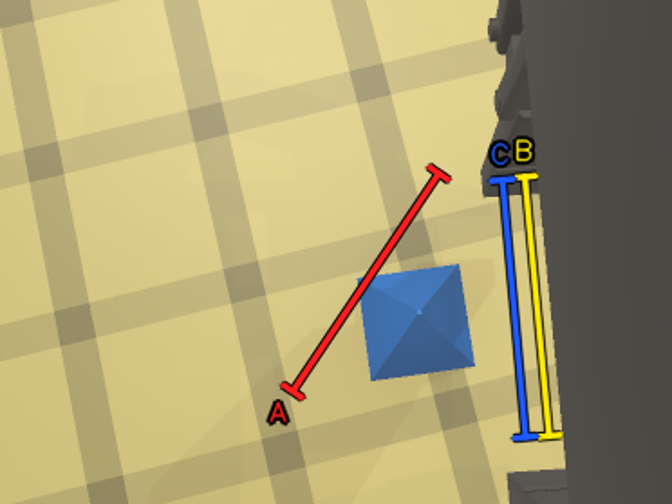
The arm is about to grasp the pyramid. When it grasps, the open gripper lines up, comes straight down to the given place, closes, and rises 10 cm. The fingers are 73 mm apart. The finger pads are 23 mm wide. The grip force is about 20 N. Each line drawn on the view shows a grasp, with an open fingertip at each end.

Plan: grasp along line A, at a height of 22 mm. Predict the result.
It slips out as the fingers close.
